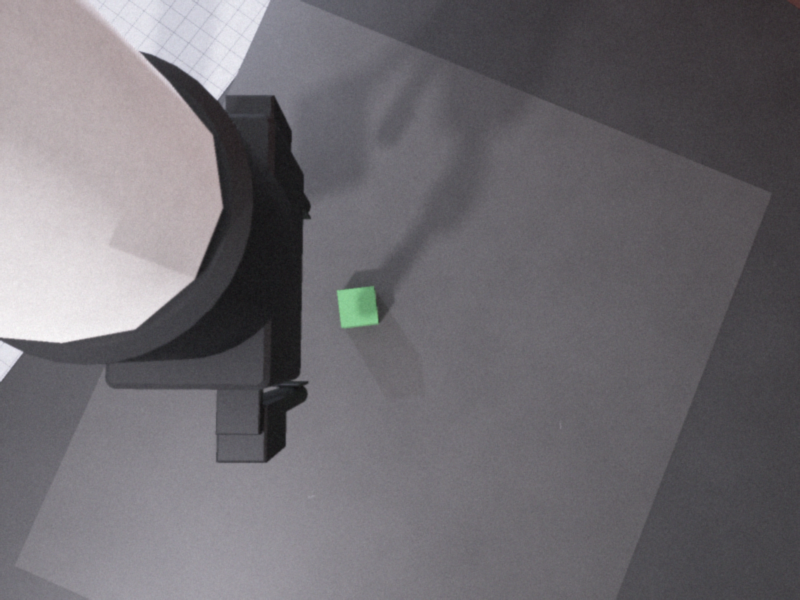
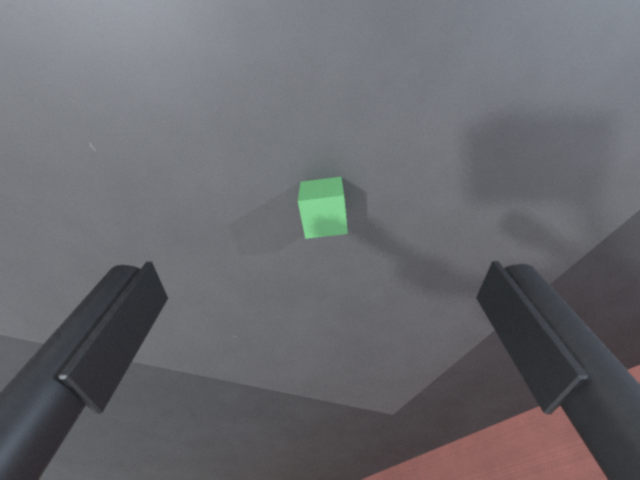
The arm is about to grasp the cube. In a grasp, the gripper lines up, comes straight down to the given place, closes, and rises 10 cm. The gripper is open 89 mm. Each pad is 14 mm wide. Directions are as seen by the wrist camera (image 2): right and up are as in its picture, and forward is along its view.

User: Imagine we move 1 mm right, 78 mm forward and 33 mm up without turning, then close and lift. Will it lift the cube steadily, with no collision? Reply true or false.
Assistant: true

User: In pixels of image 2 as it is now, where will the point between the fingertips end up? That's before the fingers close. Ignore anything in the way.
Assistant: [322, 200]

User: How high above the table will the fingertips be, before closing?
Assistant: 21 mm

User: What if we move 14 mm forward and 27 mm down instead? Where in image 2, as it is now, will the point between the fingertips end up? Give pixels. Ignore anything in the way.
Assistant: [321, 357]

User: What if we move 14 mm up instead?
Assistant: [321, 231]

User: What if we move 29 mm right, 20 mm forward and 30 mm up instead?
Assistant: [403, 184]

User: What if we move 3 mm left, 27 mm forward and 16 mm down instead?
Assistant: [313, 314]

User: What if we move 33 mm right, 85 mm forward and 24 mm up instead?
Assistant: [378, 217]

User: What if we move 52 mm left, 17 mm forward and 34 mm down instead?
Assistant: [167, 374]

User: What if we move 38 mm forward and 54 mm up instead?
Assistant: [321, 134]

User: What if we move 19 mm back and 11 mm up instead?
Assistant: [322, 237]
